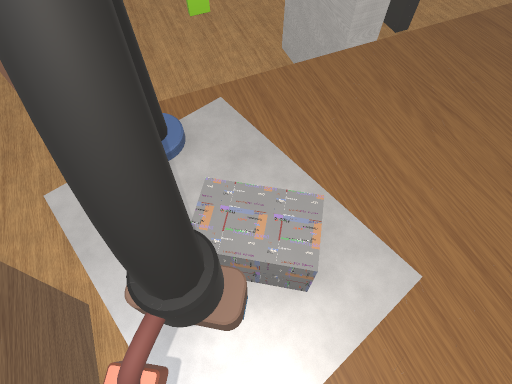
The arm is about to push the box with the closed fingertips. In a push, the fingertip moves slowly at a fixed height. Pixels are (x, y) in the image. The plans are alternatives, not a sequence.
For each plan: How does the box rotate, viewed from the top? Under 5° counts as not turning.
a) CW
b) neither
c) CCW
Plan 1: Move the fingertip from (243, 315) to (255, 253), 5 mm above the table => b
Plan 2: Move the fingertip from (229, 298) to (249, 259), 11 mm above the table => b
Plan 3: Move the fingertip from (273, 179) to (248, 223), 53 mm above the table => c
